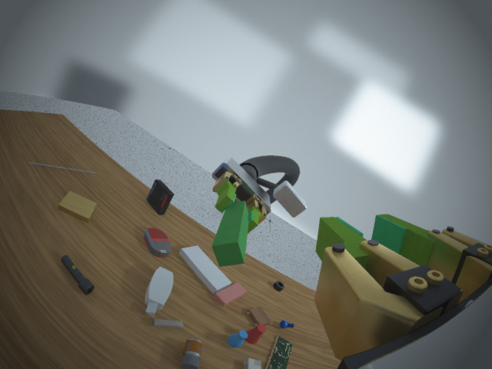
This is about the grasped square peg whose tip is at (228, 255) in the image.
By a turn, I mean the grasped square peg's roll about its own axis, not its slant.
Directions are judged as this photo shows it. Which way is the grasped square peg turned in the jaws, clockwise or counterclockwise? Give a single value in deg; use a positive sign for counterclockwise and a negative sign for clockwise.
-31
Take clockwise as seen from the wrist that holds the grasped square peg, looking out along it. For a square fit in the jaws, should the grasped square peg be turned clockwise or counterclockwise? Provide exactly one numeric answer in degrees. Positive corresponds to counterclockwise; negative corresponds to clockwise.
-31
